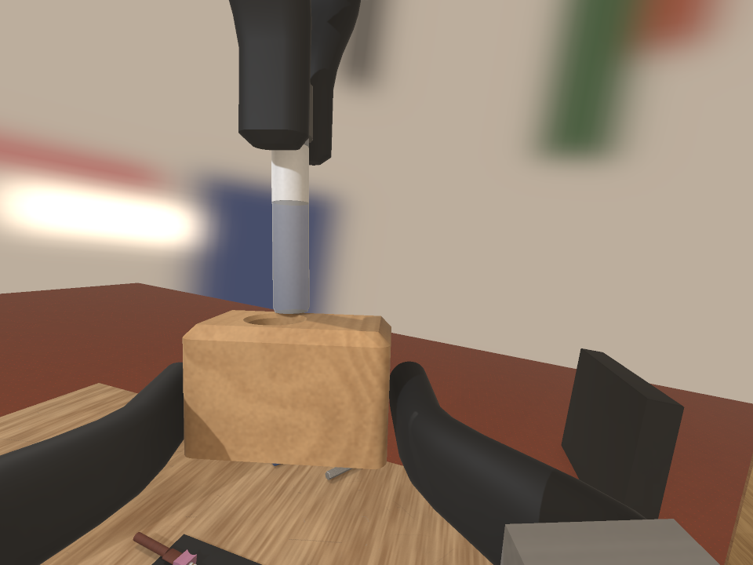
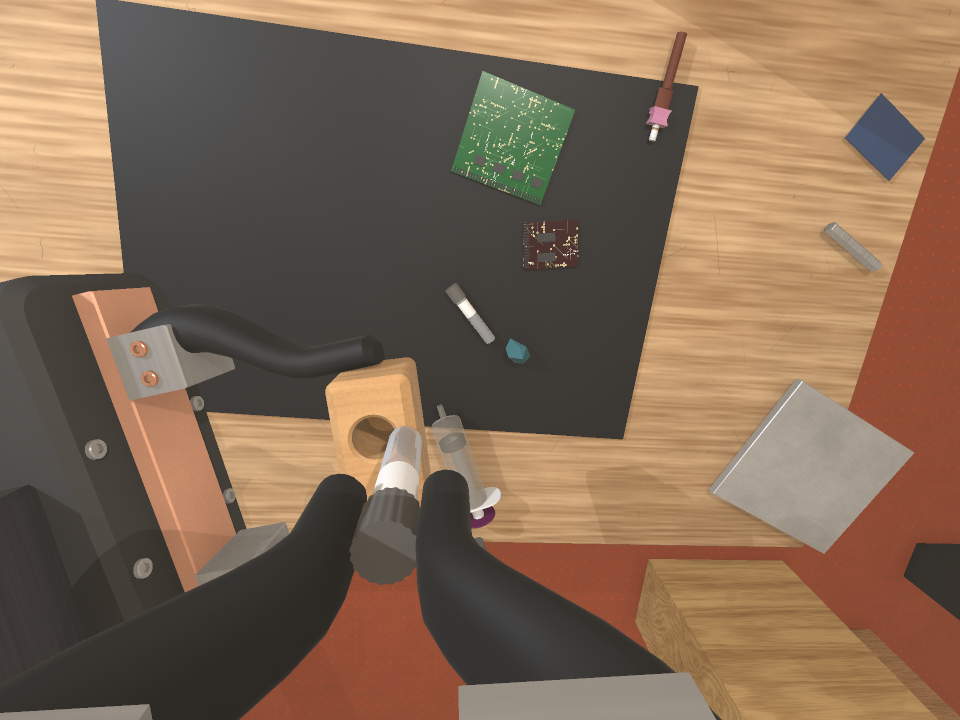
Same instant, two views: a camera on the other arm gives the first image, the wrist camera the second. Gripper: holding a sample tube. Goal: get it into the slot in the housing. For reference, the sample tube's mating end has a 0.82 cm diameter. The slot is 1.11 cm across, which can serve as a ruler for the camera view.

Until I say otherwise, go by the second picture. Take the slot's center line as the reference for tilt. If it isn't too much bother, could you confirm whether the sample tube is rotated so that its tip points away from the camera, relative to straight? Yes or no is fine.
Yes

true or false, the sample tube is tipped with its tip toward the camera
false

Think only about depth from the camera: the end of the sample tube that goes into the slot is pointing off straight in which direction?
Away from the camera

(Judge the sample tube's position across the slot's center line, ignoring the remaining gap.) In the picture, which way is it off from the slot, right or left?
right
